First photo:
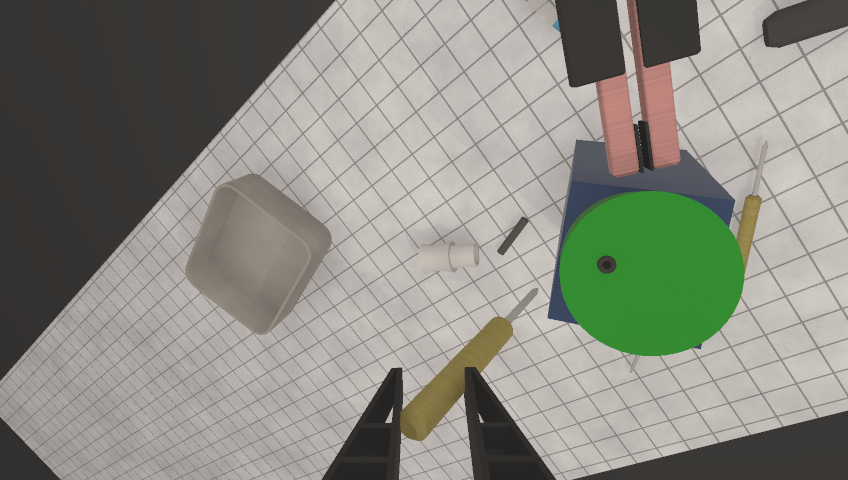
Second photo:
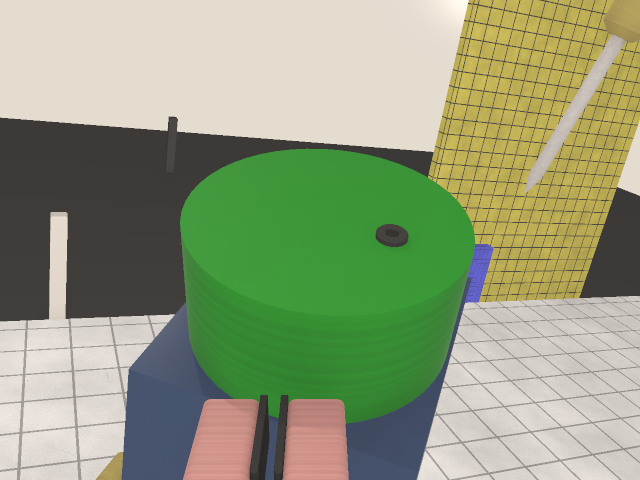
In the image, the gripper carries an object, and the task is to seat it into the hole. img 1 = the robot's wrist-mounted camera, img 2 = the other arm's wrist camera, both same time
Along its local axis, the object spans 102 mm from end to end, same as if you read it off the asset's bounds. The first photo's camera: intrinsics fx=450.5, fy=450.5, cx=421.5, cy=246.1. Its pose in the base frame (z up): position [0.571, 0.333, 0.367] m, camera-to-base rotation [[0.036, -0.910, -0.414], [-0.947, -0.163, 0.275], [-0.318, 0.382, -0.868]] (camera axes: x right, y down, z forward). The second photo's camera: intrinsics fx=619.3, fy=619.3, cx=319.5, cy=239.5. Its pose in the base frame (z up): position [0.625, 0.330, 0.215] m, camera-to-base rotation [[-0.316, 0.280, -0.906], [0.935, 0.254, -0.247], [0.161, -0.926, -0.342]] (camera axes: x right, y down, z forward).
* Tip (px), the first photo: (537, 288)
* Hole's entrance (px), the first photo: (606, 265)
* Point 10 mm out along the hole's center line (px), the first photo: (609, 268)
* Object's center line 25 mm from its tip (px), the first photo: (516, 311)
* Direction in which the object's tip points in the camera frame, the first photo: [0.54, -0.30, 0.78]
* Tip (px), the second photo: (525, 192)
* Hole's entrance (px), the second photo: (392, 232)
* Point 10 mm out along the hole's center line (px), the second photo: (398, 197)
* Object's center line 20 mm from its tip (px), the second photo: (571, 116)
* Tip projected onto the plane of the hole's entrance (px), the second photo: (513, 231)
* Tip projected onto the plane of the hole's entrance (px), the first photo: (539, 283)
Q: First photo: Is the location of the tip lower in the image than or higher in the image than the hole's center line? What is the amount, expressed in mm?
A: 10 mm lower
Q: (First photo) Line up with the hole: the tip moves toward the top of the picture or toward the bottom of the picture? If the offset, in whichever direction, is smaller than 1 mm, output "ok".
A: Up
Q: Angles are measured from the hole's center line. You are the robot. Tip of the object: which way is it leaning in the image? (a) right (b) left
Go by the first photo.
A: a
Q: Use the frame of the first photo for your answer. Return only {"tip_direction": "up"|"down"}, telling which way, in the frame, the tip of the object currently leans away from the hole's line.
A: {"tip_direction": "up"}
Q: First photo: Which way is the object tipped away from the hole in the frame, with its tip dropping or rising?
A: rising
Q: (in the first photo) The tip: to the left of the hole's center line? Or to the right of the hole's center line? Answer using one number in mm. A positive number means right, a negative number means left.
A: -29
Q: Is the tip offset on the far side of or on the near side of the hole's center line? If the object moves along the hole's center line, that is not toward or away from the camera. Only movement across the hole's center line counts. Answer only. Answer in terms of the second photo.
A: Far side
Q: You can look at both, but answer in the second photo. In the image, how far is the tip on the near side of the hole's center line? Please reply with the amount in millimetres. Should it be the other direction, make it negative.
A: -12
